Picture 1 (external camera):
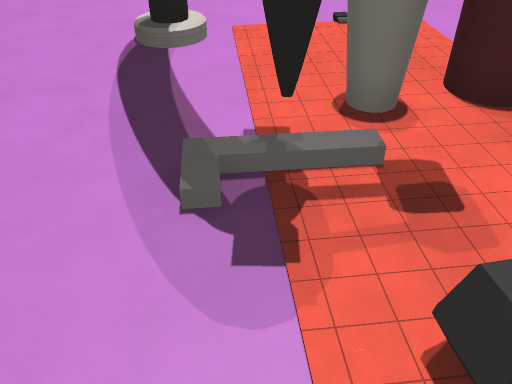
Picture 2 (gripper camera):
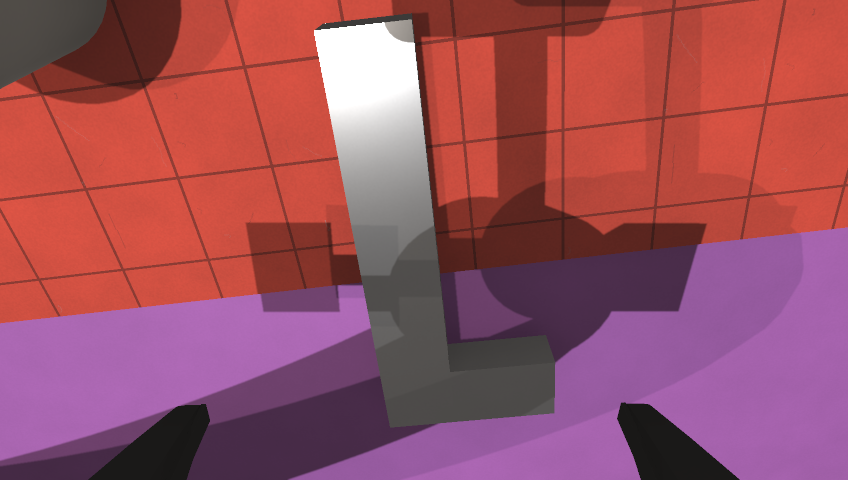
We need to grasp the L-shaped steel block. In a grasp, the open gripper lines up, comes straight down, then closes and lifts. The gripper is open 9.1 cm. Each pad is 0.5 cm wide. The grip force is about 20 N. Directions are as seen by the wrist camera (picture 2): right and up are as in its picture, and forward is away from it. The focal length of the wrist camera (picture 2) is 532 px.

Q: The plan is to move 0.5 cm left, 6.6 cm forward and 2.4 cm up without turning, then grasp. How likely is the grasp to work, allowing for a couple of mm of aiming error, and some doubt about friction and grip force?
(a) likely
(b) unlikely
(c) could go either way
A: a

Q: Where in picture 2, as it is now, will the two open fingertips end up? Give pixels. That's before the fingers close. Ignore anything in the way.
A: [270, 280] and [533, 280]

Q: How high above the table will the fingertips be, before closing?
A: 0.7 cm

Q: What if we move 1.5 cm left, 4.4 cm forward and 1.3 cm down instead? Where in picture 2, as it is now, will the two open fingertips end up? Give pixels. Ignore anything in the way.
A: [218, 408] and [517, 407]

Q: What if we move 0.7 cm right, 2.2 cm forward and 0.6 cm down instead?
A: [270, 405] and [614, 404]
